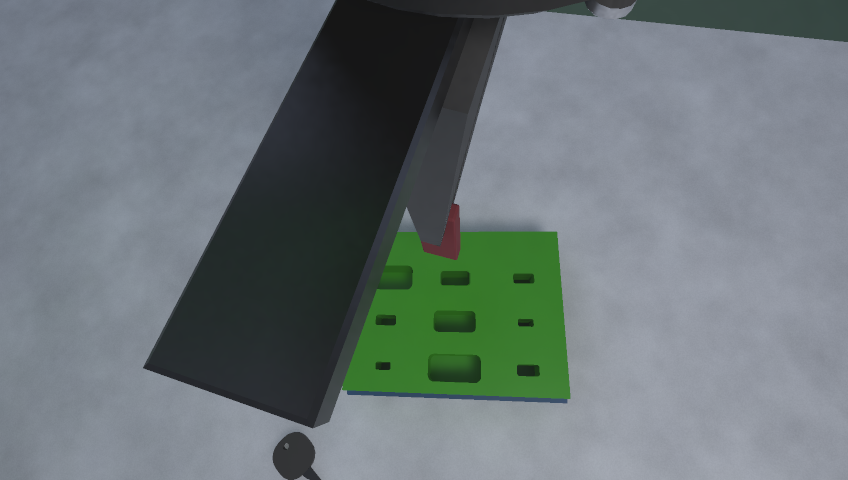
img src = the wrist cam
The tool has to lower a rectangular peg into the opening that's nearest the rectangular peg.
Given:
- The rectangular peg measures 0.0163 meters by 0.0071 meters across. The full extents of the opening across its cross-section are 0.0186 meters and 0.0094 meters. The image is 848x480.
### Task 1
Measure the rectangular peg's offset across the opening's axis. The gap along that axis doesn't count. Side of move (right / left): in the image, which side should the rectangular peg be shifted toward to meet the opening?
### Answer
Right

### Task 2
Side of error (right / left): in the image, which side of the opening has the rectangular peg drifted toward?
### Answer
Left

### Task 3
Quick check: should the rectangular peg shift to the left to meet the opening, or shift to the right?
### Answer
It should shift to the right.

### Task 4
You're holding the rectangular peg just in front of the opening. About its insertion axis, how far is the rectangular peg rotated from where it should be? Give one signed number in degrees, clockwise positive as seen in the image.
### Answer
+15°

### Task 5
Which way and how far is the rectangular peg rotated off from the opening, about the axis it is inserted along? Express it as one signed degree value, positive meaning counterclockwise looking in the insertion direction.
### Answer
-15°

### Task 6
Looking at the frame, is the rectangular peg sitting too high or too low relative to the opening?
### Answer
Too low

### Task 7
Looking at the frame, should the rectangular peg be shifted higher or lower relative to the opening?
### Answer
Higher

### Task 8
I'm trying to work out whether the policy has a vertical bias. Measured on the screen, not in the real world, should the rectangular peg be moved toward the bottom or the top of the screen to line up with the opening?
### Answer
Top
